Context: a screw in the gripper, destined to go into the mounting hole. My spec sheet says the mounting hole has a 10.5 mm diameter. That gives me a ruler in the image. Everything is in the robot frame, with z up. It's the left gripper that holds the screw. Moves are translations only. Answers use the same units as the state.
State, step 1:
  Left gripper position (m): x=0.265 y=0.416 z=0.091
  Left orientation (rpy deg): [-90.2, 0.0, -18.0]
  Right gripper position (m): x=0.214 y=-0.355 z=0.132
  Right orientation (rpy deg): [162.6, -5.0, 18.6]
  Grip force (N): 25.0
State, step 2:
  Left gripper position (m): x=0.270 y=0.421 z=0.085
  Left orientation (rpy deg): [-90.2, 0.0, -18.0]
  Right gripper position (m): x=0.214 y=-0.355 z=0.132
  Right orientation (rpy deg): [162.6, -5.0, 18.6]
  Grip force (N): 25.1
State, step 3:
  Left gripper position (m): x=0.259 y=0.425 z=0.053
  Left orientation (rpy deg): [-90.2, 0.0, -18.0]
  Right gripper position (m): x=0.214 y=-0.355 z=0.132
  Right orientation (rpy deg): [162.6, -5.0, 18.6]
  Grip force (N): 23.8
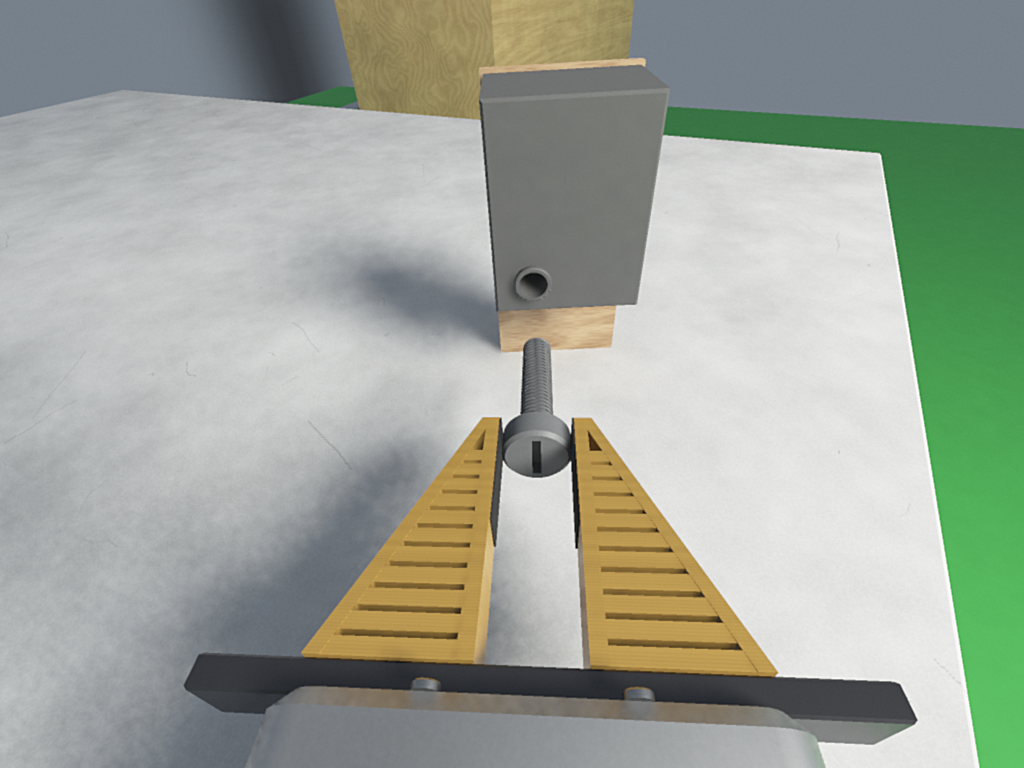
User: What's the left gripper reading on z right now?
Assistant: 0.053 m
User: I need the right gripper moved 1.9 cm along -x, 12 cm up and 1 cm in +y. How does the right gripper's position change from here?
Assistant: x=-0.019 y=0.010 z=0.120
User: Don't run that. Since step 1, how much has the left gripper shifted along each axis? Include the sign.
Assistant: x=-0.006 y=0.009 z=-0.038
